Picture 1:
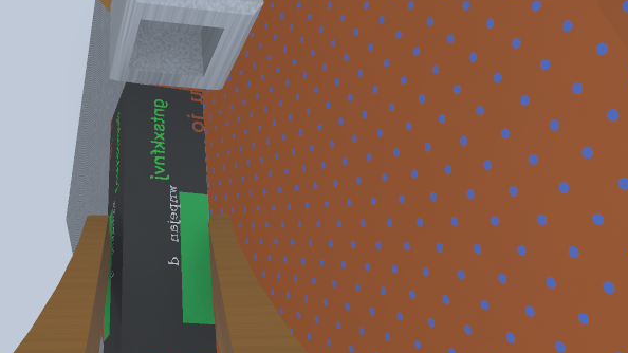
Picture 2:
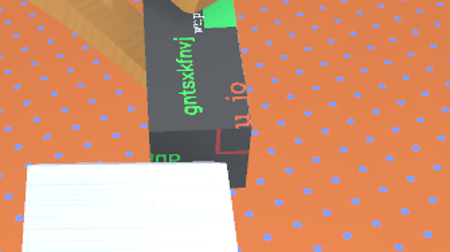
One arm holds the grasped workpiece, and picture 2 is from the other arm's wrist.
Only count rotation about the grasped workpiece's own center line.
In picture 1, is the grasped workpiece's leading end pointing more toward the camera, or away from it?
away
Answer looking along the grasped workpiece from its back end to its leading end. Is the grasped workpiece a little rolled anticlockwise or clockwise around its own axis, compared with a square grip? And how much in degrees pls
15° clockwise
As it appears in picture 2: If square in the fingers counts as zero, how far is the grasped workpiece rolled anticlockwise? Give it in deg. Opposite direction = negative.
15
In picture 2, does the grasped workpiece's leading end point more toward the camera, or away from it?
toward
